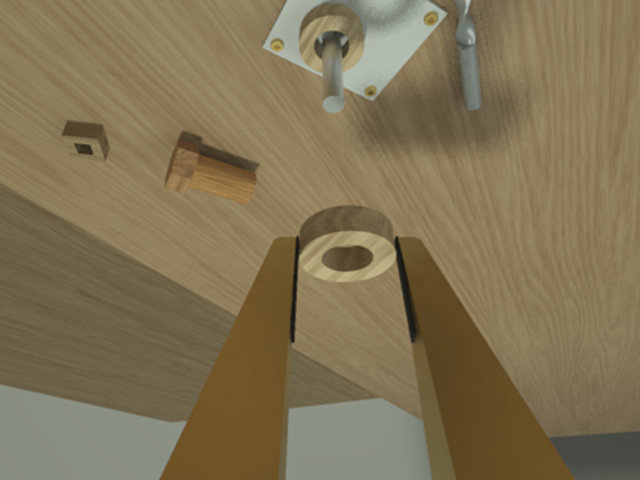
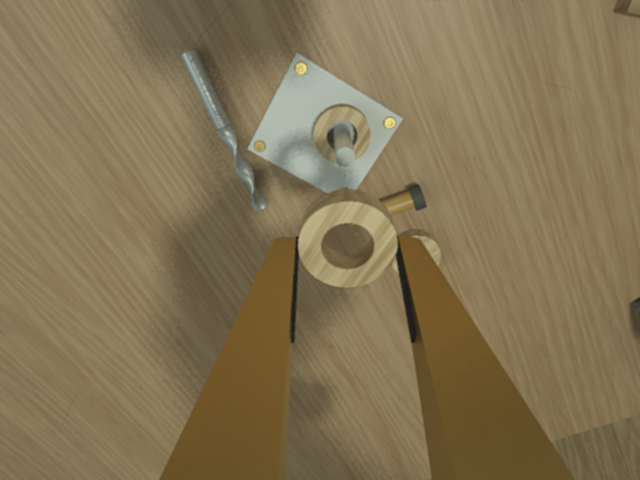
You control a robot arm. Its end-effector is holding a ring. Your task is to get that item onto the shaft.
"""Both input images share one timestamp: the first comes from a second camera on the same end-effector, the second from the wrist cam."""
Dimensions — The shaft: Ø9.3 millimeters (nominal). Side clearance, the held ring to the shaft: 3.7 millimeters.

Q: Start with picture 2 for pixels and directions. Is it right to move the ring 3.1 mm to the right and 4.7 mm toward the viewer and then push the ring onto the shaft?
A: Yes. It's already straight, so go ahead.
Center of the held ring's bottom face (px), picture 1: (345, 233)
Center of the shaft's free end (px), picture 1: (333, 104)
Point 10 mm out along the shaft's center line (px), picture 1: (334, 121)
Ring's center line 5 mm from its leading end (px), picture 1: (346, 246)
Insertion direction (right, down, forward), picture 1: [-0.01, -0.85, 0.53]
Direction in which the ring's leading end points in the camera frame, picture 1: [-0.02, -0.83, 0.56]
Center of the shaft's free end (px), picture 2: (345, 157)
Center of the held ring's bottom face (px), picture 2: (346, 231)
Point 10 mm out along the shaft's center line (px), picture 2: (346, 163)
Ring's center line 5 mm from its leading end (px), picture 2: (347, 239)
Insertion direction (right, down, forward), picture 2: [0.01, -0.46, 0.89]
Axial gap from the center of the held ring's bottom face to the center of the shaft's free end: 68.3 mm
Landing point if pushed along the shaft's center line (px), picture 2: (339, 167)
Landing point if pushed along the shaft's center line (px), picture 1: (339, 94)
